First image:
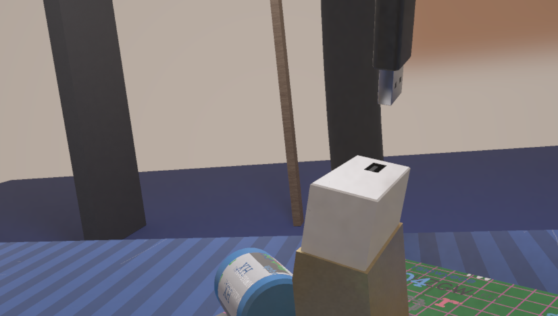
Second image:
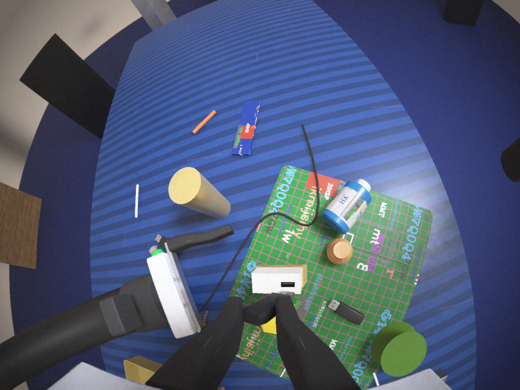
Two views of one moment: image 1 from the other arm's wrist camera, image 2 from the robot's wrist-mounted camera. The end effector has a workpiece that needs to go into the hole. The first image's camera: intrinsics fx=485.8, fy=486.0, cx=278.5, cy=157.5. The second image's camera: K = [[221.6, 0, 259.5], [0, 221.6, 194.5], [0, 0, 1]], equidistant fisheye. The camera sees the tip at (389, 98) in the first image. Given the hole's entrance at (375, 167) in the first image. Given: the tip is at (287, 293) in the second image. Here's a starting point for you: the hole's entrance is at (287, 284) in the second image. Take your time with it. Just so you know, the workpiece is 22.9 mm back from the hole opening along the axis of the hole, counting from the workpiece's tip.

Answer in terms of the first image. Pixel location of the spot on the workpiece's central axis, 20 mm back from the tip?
(393, 37)
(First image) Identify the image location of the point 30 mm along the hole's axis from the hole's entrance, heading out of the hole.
(392, 76)
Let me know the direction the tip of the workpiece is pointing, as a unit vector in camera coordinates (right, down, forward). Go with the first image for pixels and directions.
[0.05, 0.87, 0.49]
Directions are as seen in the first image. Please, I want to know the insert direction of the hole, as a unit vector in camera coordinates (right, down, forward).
[-0.12, 0.96, 0.26]
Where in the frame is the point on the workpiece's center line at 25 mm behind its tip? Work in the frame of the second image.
(272, 304)
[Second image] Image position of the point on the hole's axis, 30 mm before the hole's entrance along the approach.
(282, 297)
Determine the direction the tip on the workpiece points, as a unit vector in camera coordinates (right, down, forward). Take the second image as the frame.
[0.52, 0.09, 0.85]
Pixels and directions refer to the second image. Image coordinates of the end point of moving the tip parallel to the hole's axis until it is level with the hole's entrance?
(291, 284)
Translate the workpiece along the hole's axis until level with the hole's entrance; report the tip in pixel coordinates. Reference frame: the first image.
(377, 165)
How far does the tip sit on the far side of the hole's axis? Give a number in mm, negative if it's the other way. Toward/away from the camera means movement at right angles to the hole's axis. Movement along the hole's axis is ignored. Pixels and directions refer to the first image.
3
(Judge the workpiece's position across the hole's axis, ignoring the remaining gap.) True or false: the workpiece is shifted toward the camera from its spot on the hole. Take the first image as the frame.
False
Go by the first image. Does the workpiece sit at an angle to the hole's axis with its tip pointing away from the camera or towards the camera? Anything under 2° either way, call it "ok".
away
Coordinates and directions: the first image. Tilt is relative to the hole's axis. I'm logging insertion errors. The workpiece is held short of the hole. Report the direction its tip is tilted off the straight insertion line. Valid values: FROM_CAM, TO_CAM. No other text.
FROM_CAM
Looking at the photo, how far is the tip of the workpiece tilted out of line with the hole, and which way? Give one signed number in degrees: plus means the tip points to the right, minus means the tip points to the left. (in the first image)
6°
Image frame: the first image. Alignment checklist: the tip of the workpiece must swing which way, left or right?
left
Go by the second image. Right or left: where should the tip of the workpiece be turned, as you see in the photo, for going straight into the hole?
left
